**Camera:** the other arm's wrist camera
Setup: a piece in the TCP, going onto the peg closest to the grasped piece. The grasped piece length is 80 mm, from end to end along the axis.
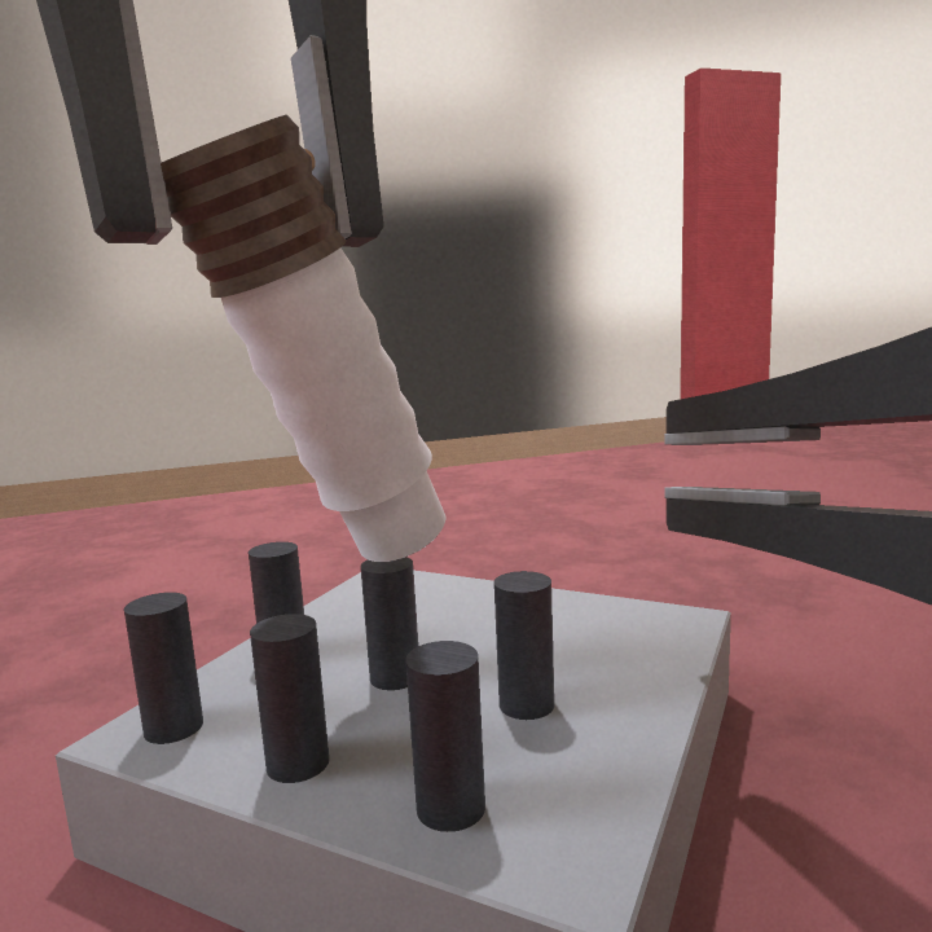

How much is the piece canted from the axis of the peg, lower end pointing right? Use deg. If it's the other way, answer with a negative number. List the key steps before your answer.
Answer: Lower end at (402, 532)
50 mm back along its center line: (300, 314)
If it were straight, that would be at (385, 289)
The difference has a component of 84.1 px left
At about 5.36 px/mm, that's 84.1 / 5.36 = 15.7 mm
Its top leans asin(15.7 / 50) = 18° that way, so its lower end points right
So: 18
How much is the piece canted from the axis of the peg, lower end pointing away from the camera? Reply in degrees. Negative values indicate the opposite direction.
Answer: 14
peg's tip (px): (386, 563)
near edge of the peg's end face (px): (387, 572)
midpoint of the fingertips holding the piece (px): (253, 240)
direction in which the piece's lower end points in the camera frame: [0.33, 0.83, 0.45]
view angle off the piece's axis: 60 degrees
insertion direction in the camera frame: [0.05, 0.98, 0.21]
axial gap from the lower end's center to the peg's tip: 6.5 mm
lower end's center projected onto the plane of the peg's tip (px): (404, 562)
